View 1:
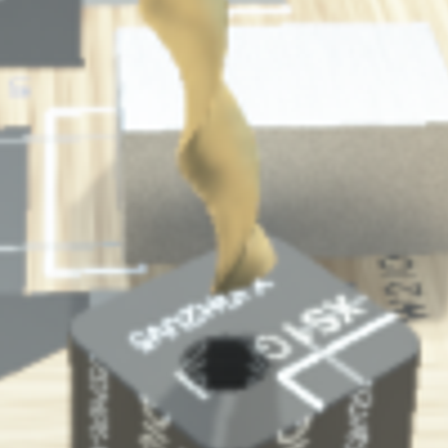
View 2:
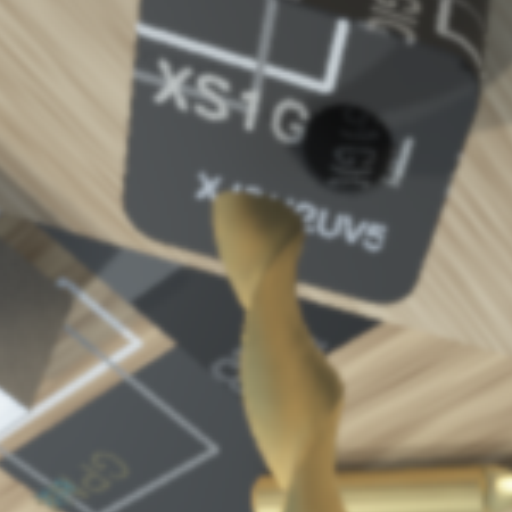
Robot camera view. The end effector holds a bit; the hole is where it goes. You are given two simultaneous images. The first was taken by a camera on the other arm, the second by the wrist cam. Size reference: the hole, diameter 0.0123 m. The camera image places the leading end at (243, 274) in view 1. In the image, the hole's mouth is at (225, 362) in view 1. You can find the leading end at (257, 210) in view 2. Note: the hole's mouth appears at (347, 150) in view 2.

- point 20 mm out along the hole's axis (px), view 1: (229, 252)
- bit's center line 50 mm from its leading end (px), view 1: (188, 30)
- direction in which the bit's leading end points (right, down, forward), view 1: [0.12, 0.74, 0.66]
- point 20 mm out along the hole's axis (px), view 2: (327, 245)
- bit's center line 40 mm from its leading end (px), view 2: (302, 430)
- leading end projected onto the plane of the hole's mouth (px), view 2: (266, 175)
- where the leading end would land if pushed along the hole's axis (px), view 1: (242, 314)

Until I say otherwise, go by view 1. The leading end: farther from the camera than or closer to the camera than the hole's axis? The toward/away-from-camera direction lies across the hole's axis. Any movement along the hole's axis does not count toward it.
farther

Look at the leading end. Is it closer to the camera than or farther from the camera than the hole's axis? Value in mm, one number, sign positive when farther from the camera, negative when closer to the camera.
11.8

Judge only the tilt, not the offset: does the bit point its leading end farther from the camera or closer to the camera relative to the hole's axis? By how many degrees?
farther, 13.3°

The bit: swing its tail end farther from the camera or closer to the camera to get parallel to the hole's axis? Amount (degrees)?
farther, 13.3°

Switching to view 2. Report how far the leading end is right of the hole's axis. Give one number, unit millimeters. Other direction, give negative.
-9.5

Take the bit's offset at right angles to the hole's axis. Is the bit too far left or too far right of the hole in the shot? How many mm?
Left, 9.5 mm
